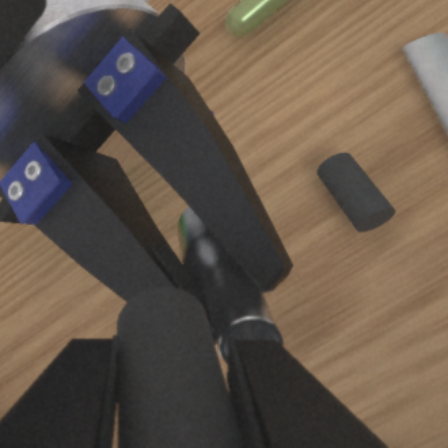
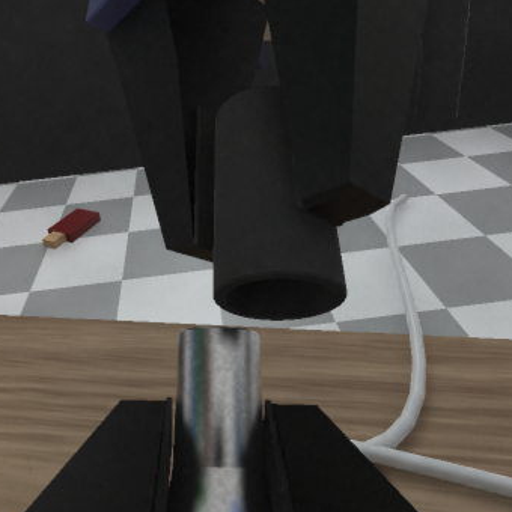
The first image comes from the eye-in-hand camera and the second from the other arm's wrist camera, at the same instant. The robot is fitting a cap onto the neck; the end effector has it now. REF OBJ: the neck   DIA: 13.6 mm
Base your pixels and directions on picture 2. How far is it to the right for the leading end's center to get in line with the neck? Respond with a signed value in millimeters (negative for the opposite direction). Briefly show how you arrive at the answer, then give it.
Leading end at [278, 299], neck at [218, 334]
Gap along the axis ≈ 1.0 mm
Pushed straight on, it lands at [279, 307]
Its miss has a component of 60.9 px to the right
Scale that way ≈ 6.62 px/mm
Offset = 60.9 / 6.62 = 9.2 mm
Answer: -9.2
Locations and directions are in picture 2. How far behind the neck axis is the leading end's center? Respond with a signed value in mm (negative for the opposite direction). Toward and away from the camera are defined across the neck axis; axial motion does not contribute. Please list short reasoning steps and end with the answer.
Picture 2: leading end at [278, 299], neck at [218, 334]
Picture 1: leading end at [161, 323], neck at [251, 345]
Let g be the gap along the axis, d the offset away from picture 2's camera, and s the offset to the right in picture 2
s ≈ 9.2 mm
In picture 2 it looks 4.6 mm out along the axis: 0.98 g - 0.2 d + 0.01 s = 4.6
In picture 1 it looks -8.3 mm out along the axis: 0.69 g + 0.67 d + 0.29 s = -8.3
Solving: g = 1.0 mm, d = -17.4 mm
Answer: -17.4
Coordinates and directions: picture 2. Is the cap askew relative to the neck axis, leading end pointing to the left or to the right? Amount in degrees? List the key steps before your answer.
Leading end at [278, 299]
30 mm back along its center line: [266, 131]
If it were straight, that would be at [266, 122]
The difference has a component of 0.2 px to the right
At about 5.87 px/mm, that's 0.2 / 5.87 = 0.0 mm
Its tail end leans asin(0.0 / 30) = 0° that way
Answer: 0 deg
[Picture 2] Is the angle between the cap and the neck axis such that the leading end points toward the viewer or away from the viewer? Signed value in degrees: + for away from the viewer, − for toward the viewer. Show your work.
Leading end at [278, 299]
30 mm back along its center line: [266, 131]
If it were straight, that would be at [266, 122]
The difference has a component of 8.4 px away from the viewer
At about 3.45 px/mm, that's 8.4 / 3.45 = 2.4 mm
Its tail end leans asin(2.4 / 30) = 5° that way, so its leading end points toward the viewer
Answer: -5
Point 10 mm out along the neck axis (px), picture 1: [265, 386]
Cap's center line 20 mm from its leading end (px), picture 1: [176, 420]
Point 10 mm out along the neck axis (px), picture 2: [218, 277]
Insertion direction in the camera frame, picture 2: [-0.03, 0.85, -0.52]
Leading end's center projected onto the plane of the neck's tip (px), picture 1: [161, 320]
